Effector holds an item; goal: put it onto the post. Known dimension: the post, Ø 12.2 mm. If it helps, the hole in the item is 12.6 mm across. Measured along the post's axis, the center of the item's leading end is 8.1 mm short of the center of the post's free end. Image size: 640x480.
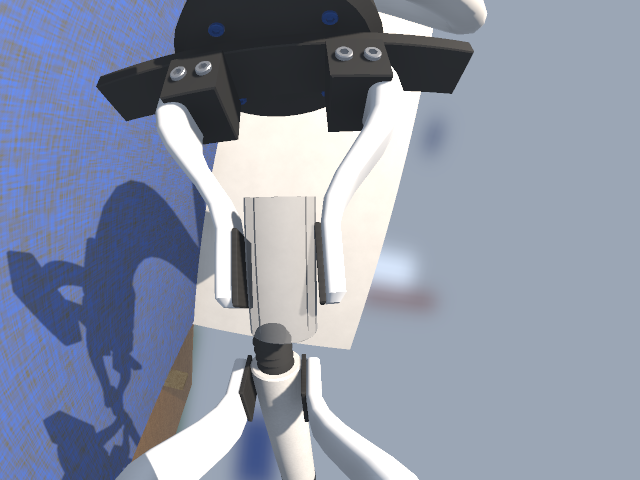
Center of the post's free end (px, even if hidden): (270, 331)
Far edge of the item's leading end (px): (281, 317)
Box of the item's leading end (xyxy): [250, 317, 317, 344]
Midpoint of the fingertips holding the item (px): (282, 306)
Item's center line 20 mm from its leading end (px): (280, 253)
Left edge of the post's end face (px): (255, 333)
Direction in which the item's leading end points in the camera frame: [0.01, 0.99, 0.13]
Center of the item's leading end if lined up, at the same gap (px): (267, 309)
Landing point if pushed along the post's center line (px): (287, 353)
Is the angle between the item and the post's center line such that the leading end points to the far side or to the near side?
Near side
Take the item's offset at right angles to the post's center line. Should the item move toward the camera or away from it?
away
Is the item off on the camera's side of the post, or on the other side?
the camera's side
